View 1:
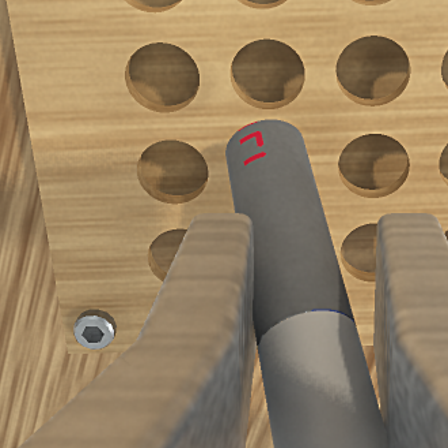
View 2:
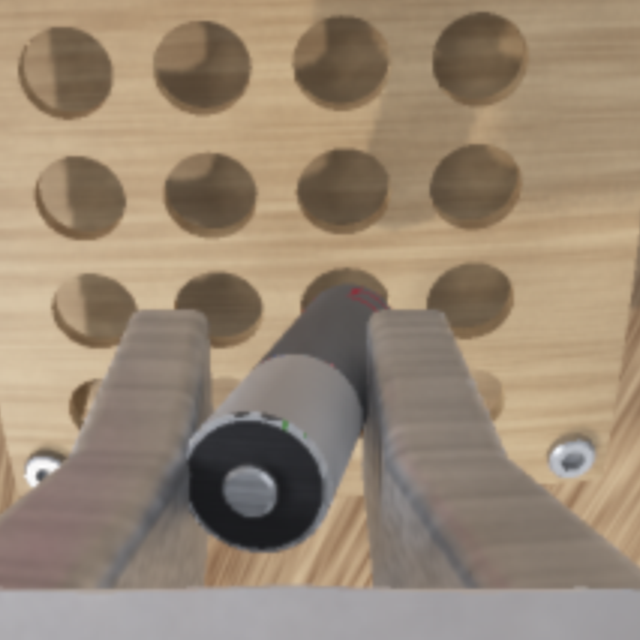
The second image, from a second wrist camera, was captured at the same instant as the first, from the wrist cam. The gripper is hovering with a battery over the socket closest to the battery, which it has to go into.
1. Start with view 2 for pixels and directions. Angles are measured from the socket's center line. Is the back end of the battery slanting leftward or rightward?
It slants leftward.

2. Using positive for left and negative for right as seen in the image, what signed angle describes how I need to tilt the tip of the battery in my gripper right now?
10°

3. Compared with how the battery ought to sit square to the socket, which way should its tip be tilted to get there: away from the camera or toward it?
Toward it

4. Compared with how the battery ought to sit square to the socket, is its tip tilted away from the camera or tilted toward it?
Away from the camera

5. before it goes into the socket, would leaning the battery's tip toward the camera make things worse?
no

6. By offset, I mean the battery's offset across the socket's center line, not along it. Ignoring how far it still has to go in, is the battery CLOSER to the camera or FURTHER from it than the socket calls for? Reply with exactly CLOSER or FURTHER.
CLOSER

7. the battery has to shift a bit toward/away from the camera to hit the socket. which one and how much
away, 5 mm

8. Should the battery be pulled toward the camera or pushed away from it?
pushed
